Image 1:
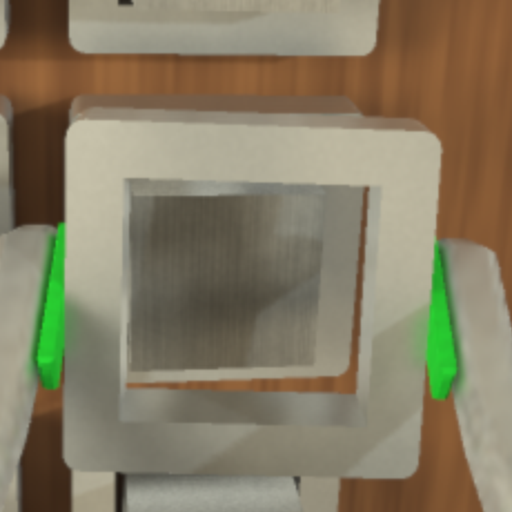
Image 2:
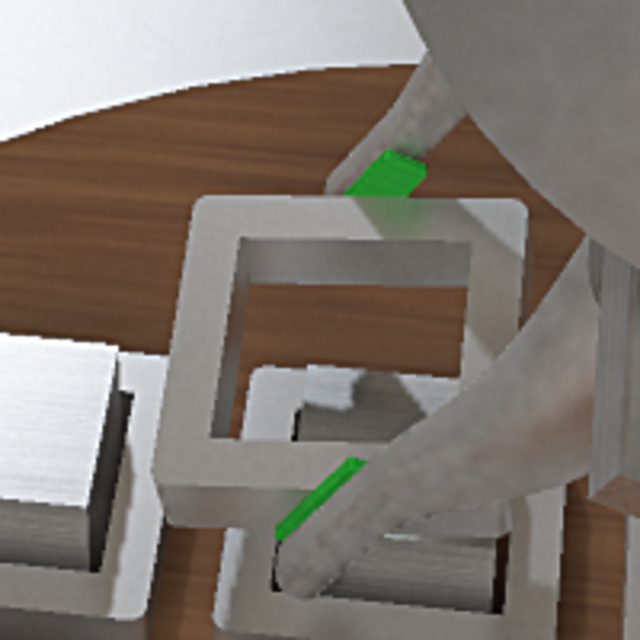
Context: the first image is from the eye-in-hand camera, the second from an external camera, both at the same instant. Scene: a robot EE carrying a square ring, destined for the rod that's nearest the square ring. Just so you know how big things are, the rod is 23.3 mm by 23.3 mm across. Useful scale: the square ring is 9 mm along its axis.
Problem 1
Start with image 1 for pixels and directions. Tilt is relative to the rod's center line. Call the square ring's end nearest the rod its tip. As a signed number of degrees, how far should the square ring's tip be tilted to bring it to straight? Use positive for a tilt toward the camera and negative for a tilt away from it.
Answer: +9°
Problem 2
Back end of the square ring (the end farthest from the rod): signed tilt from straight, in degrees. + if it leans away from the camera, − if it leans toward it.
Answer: -9°
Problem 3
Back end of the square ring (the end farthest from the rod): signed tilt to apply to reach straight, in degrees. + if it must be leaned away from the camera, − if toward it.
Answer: 9°
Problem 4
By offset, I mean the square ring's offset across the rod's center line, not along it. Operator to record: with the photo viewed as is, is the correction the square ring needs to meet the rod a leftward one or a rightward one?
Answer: Leftward
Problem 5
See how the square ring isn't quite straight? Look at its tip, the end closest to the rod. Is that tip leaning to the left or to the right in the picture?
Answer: Right
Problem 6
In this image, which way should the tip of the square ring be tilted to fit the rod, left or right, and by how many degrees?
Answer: Left, 4 degrees
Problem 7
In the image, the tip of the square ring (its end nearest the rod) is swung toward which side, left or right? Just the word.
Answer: right
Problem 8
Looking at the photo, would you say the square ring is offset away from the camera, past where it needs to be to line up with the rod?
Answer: No
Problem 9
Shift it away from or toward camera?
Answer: Away
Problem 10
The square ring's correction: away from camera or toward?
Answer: Away from the camera.
